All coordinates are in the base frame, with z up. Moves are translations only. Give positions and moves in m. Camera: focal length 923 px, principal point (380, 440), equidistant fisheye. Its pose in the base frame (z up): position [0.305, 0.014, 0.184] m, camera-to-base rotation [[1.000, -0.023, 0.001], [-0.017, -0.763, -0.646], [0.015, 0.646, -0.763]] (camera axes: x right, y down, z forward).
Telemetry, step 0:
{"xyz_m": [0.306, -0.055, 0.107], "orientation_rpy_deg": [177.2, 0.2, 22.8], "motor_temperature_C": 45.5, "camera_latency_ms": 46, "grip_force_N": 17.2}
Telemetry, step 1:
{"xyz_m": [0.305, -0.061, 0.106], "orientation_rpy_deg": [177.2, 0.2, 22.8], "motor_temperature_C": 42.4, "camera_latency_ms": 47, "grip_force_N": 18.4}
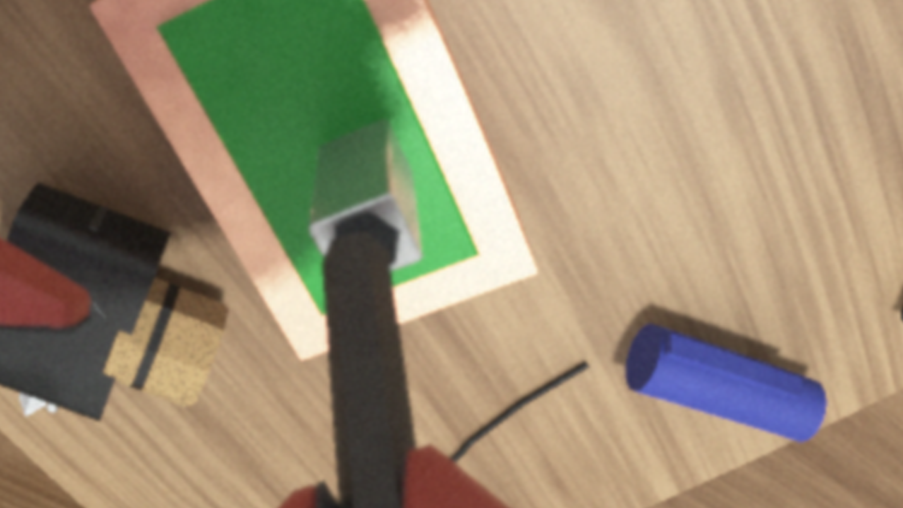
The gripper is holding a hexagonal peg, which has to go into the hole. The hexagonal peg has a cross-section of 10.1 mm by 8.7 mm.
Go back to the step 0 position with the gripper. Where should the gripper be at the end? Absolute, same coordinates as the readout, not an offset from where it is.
[0.306, -0.055, 0.107]
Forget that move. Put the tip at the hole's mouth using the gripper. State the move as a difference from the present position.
[0.002, 0.000, -0.004]
